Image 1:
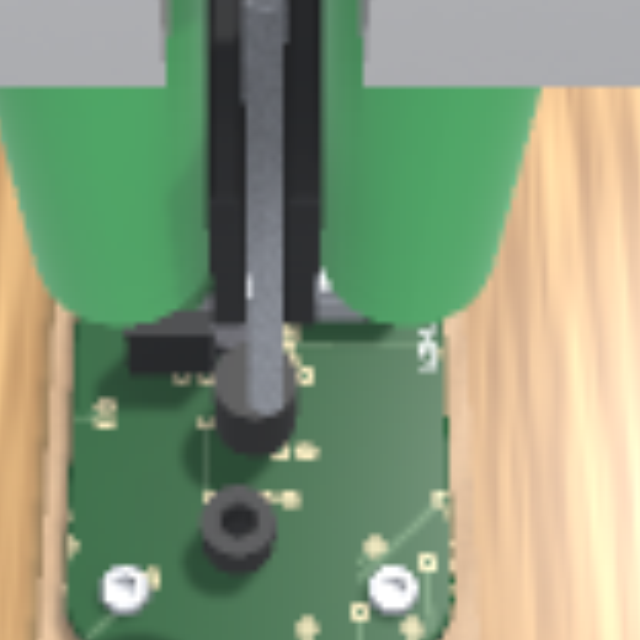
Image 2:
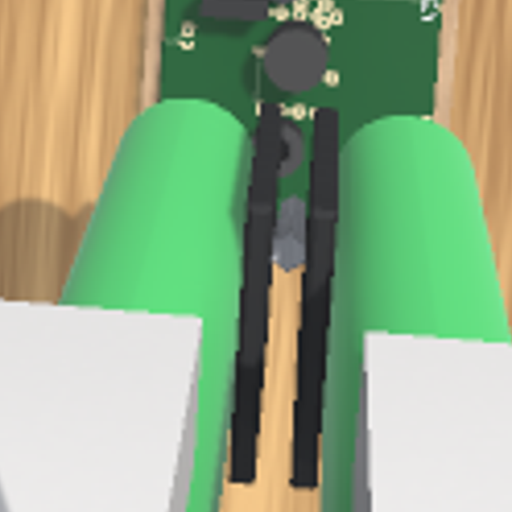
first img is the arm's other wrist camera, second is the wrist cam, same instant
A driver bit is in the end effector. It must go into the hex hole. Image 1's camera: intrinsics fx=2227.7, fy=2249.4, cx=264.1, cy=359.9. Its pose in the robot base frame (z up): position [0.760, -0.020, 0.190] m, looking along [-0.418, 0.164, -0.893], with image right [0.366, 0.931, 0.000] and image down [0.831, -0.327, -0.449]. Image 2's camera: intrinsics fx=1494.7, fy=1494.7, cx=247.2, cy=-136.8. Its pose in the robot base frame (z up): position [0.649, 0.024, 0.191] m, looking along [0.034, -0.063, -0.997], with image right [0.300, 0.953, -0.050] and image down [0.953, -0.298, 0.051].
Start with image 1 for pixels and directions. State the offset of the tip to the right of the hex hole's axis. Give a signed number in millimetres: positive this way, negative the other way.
2
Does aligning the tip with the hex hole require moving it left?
Yes
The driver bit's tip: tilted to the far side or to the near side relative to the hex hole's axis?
Near side
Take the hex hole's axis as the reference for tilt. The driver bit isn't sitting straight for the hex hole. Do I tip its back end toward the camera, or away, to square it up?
Toward
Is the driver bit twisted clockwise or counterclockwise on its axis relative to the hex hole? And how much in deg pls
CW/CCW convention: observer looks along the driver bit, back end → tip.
Hard to tell from this view: somewhere between 19° clockwise and 21° counterclockwise. A closer look or another angle would help.
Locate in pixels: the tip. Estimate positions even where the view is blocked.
[266, 401]
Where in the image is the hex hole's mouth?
[238, 520]
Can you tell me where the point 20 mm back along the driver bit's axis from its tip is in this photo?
[265, 228]
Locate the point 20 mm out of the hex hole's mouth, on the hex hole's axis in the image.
[235, 421]
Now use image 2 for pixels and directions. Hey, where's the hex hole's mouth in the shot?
[277, 151]
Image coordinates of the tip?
[293, 210]
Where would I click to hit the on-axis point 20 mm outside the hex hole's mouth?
[271, 195]
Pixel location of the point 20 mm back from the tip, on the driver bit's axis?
[291, 227]
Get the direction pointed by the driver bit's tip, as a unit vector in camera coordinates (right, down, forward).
[0.04, 0.15, 0.99]
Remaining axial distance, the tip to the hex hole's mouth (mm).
24 mm
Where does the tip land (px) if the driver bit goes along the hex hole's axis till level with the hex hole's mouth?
[297, 154]
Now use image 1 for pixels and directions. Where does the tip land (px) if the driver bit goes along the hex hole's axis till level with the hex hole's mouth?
[266, 522]
